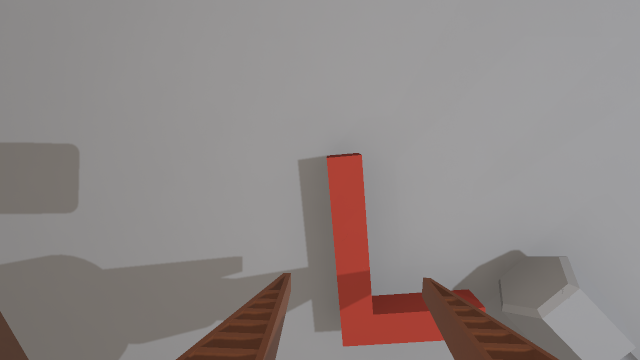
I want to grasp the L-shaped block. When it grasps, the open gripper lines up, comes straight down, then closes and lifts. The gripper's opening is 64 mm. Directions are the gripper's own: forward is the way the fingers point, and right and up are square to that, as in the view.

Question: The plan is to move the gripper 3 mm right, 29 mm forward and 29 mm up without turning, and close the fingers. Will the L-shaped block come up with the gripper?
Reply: Yes.

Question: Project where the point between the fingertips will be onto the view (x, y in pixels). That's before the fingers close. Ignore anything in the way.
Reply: (359, 212)
